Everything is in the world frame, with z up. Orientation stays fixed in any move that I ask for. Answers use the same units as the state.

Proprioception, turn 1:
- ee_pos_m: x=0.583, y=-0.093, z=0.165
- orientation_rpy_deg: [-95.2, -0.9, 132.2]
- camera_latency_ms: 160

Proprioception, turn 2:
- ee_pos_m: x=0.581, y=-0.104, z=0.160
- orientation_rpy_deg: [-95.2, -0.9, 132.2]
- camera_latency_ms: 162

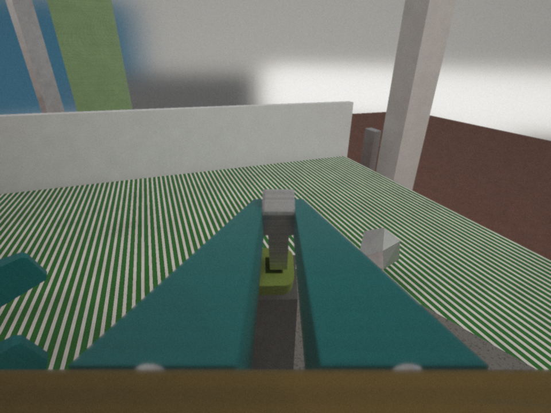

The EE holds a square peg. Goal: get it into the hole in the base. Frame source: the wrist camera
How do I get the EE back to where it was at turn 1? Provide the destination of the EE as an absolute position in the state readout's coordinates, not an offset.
x=0.583, y=-0.093, z=0.165

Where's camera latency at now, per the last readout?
162 ms
